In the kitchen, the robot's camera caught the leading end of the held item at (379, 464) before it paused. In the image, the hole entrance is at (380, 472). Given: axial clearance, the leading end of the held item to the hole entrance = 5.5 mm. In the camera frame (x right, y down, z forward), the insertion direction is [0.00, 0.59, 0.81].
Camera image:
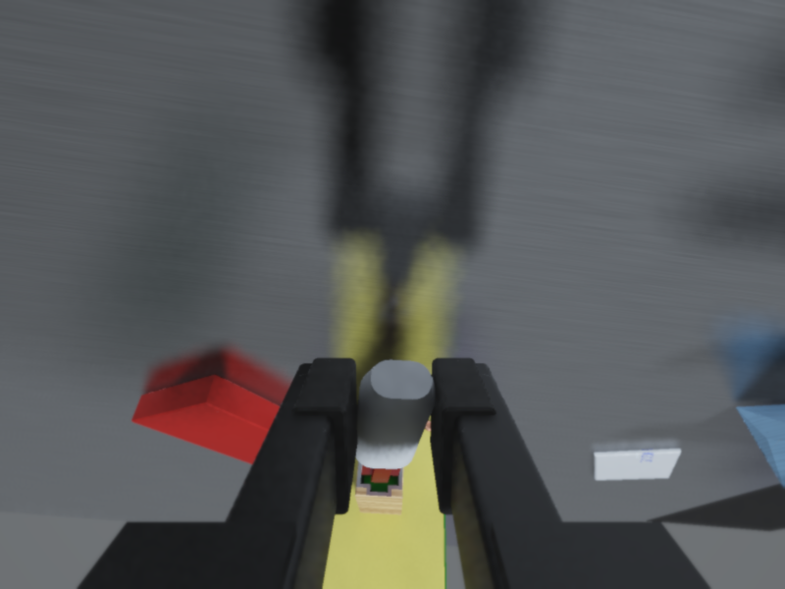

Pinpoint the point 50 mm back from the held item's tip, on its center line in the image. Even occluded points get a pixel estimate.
(397, 393)
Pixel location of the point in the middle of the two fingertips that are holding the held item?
(393, 402)
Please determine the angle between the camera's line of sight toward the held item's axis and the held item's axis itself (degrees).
18.3°
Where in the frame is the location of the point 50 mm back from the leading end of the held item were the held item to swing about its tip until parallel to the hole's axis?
(374, 403)
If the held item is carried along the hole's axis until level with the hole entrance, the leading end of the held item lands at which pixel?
(380, 469)
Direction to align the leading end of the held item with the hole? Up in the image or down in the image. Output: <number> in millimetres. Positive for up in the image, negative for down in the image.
-1
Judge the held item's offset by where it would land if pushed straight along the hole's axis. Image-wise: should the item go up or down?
Down
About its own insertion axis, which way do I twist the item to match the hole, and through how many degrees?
Clockwise, through 2.9 degrees.
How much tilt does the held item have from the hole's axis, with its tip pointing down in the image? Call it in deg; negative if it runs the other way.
3.1
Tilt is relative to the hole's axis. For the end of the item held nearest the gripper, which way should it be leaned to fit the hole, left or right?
left
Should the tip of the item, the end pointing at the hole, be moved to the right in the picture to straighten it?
Yes
